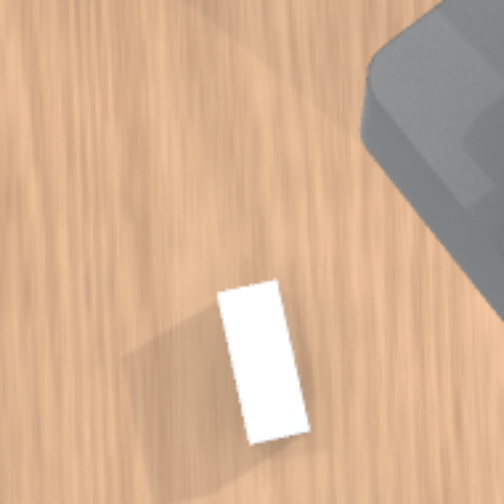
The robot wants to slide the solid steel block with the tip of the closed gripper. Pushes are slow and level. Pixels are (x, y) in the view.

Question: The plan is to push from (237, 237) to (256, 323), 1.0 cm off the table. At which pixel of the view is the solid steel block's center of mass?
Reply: (264, 363)

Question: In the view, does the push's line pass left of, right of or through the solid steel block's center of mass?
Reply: Through it

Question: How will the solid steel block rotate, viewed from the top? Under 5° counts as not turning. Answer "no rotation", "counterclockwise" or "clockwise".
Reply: no rotation
